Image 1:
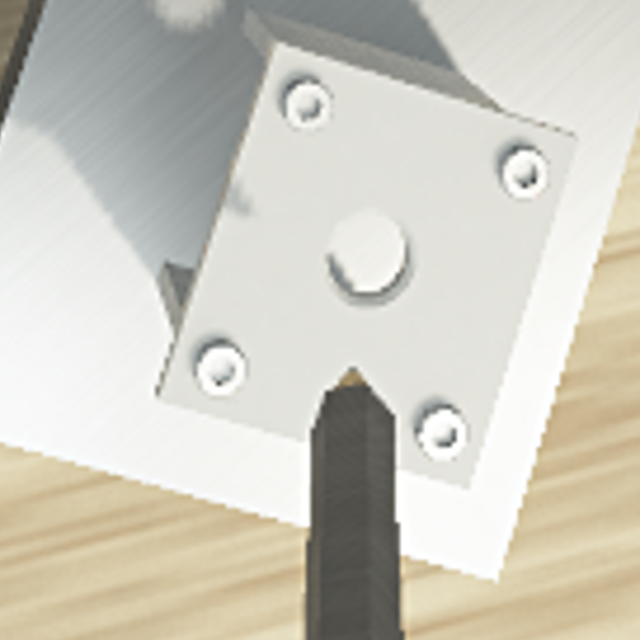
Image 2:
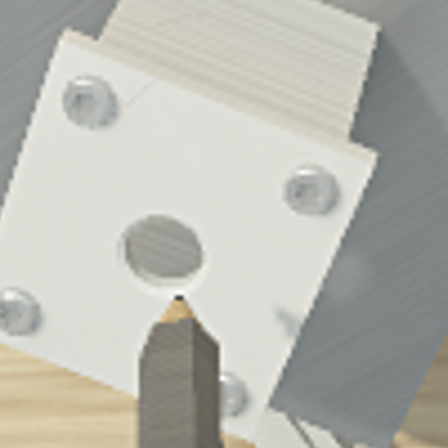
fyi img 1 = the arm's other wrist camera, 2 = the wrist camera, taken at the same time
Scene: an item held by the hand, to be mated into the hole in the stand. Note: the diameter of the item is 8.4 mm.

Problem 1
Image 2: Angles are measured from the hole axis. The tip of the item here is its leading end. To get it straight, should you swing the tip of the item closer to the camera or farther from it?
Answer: closer
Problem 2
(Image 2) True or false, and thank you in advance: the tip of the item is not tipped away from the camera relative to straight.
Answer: False
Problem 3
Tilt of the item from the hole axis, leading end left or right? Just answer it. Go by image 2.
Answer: left
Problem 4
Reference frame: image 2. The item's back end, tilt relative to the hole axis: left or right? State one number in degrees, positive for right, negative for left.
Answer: 9
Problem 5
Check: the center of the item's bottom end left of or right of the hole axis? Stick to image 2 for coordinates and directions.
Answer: right
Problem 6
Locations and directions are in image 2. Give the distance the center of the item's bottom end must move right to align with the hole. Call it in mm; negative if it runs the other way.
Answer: -3.4
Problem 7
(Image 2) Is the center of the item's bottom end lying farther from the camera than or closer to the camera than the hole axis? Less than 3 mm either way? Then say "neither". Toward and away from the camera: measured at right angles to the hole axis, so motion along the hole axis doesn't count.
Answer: closer
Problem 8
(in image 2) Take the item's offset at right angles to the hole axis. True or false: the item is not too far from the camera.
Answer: True
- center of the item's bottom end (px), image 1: [352, 370]
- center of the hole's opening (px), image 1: [369, 258]
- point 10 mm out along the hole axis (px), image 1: [387, 284]
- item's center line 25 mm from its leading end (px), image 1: [352, 479]
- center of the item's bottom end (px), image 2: [179, 298]
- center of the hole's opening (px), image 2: [162, 257]
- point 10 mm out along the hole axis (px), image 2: [145, 299]
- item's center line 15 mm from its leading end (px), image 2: [179, 363]
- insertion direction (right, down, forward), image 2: [0.19, -0.52, 0.83]
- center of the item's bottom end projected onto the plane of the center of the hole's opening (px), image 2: [210, 216]
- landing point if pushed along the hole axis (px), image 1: [321, 315]
